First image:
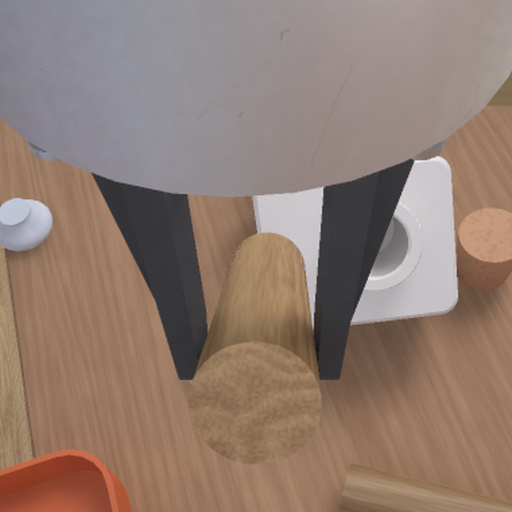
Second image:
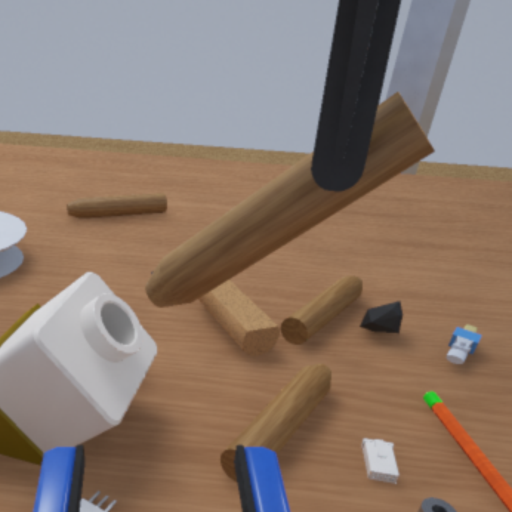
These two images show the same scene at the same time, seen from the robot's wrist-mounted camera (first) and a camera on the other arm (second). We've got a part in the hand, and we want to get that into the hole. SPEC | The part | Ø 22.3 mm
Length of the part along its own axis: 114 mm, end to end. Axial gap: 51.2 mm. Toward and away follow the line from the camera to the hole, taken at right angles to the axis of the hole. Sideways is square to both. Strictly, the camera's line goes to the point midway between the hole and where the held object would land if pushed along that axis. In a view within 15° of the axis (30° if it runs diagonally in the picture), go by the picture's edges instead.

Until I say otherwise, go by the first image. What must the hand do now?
Shift the part 40.2 mm right and 5.3 mm down in the image. Then slide it straight in.
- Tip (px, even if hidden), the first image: [268, 259]
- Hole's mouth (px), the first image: [375, 245]
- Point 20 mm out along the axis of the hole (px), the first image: [382, 256]
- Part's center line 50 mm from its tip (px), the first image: [264, 302]
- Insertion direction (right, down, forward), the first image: [0.02, -0.30, 0.95]
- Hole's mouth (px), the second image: [119, 323]
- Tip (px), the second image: [155, 294]
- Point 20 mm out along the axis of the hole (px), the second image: [145, 305]
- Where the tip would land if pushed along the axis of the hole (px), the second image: [77, 346]
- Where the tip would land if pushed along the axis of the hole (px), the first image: [271, 231]
